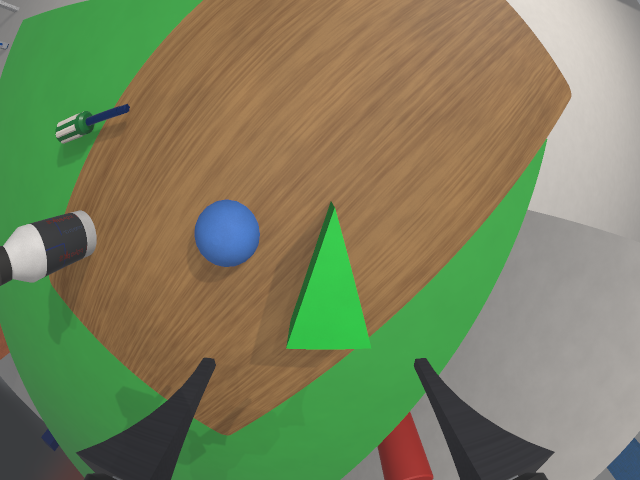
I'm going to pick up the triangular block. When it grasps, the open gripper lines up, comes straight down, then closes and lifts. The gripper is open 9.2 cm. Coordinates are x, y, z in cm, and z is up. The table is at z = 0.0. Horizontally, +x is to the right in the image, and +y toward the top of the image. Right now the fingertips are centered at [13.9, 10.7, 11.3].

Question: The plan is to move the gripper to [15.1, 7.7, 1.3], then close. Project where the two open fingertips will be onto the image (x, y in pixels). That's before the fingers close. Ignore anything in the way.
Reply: [274, 313] and [383, 312]

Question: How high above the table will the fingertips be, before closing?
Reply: 1.3 cm

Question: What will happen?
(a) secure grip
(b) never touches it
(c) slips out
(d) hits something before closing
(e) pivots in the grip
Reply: a

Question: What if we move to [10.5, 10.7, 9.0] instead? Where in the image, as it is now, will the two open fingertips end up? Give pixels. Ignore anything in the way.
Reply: [174, 328] and [337, 337]

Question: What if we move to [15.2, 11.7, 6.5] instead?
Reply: [258, 298] and [409, 297]

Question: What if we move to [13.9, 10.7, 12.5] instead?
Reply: [207, 378] and [422, 378]
